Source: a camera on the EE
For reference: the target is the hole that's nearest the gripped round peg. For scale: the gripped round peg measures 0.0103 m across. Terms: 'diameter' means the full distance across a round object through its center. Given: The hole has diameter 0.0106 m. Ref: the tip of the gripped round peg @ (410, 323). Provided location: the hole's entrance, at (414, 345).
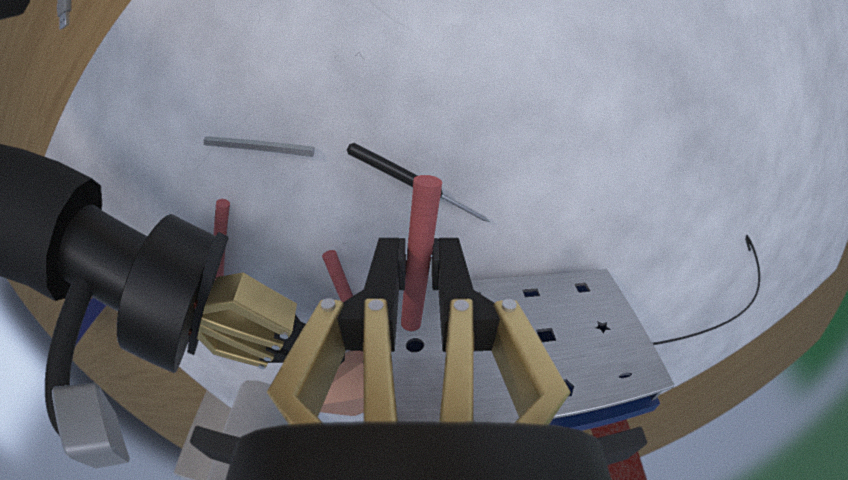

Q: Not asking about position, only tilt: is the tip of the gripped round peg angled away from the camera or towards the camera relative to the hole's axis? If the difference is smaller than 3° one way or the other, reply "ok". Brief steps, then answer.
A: If it were straight, the gripped round peg would be seen about 43° from end-on
It's seen about 39° from end-on
Its back end leans 43 - 39 = 4° towards the camera, so its tip points away from the camera
=> Away
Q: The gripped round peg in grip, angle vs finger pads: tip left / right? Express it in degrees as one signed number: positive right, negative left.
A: -5
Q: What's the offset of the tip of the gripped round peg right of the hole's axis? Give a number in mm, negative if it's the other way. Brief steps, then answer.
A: Tip at (410, 323), hole at (414, 345)
Gap along the axis ≈ 21.7 mm
Pushed straight in, it lands at (414, 349)
Its miss has a component of 1.0 px left
Scale that way ≈ 1.81 px/mm
Offset = 1.0 / 1.81 = 0.6 mm
=> -0.6
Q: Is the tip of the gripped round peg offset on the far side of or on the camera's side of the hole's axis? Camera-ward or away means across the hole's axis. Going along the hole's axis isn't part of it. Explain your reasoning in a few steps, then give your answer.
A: Tip at (410, 323), hole at (414, 345)
Gap along the axis ≈ 21.7 mm
Pushed straight in, it lands at (414, 349)
Its miss has a component of 4.2 px towards the camera
Scale that way ≈ 1.4 px/mm
Offset = 4.2 / 1.4 = 3.0 mm
=> Camera's side
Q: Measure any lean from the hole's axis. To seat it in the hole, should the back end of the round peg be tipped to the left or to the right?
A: left
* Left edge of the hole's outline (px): (405, 346)
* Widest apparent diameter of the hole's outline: 19 px
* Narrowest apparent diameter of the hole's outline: 15 px
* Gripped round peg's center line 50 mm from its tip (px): (420, 244)
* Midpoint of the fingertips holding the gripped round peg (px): (418, 253)
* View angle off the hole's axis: 39°
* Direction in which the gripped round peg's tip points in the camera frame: [-0.10, 0.81, 0.57]
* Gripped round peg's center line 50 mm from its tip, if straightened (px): (400, 240)
